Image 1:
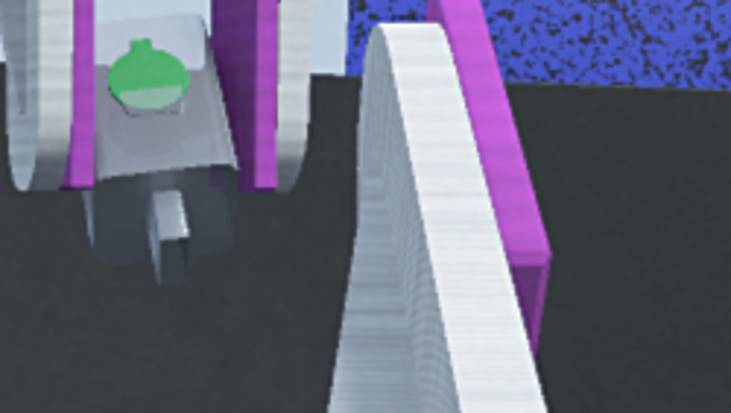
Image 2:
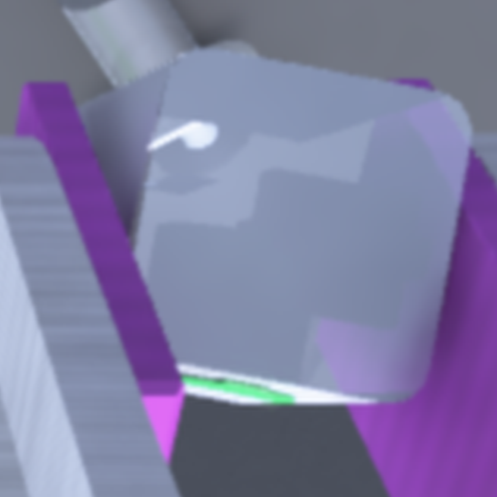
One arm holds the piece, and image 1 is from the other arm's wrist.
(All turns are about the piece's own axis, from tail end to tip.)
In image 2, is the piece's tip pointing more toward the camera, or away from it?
Away

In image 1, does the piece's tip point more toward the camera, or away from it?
Toward

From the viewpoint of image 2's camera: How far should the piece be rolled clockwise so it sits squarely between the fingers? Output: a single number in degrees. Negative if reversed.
-11

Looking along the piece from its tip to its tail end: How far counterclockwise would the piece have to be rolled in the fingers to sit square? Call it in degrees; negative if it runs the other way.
-11
